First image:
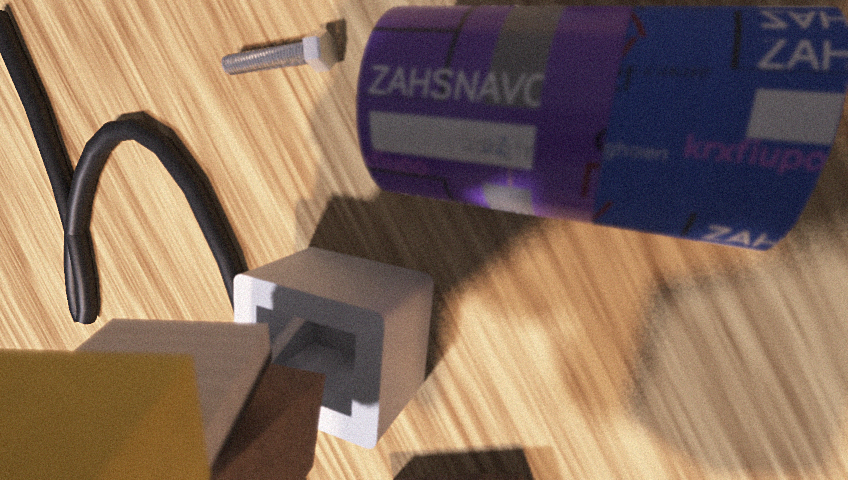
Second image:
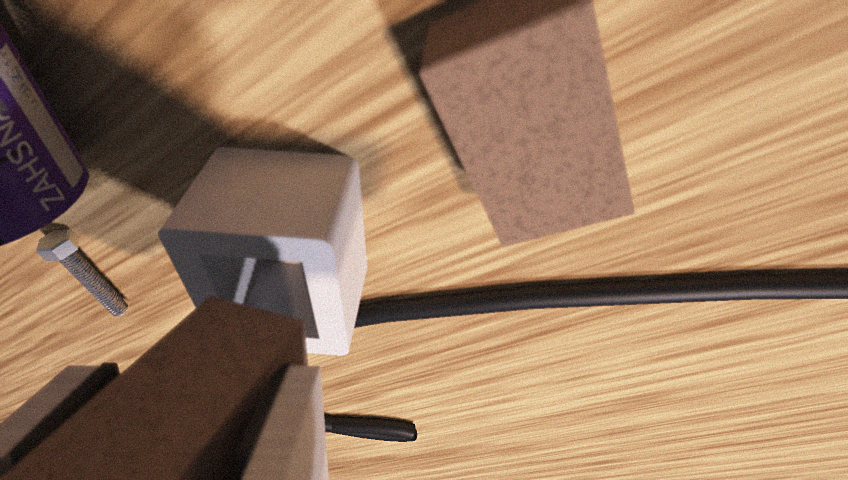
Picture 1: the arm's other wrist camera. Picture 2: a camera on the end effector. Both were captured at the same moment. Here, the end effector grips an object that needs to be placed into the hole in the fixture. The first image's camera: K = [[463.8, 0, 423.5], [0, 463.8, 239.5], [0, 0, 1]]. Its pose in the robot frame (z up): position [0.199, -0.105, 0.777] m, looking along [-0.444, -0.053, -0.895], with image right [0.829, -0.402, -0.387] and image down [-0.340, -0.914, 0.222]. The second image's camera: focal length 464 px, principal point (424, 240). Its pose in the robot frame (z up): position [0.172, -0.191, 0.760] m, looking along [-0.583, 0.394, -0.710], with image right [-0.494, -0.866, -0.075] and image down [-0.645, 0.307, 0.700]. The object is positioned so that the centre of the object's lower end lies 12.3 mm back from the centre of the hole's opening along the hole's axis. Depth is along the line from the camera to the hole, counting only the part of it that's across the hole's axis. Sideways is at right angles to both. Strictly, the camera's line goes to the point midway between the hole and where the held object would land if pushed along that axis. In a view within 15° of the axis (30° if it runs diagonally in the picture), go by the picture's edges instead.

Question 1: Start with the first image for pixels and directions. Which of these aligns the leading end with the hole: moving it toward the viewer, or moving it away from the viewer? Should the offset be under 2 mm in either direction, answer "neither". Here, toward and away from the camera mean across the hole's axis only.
toward
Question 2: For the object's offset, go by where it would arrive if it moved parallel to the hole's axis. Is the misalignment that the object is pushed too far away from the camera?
Yes
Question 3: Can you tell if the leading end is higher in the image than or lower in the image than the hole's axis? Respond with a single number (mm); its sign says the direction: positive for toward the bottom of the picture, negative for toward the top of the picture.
2.5
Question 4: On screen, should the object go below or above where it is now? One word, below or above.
above
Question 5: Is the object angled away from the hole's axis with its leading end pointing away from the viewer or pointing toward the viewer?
away
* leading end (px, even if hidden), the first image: (261, 407)
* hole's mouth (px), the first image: (302, 360)
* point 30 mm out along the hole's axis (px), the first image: (182, 448)
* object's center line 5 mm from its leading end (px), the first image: (247, 418)
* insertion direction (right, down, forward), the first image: [0.39, -0.22, 0.89]
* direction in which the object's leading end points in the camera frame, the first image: [0.14, -0.04, 0.99]
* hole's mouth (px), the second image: (264, 300)
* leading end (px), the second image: (265, 356)
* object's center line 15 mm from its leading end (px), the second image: (211, 422)
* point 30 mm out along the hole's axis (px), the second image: (203, 453)
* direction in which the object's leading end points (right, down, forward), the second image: [0.29, -0.48, 0.83]
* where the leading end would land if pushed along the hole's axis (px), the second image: (284, 303)
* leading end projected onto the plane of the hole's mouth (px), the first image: (301, 376)
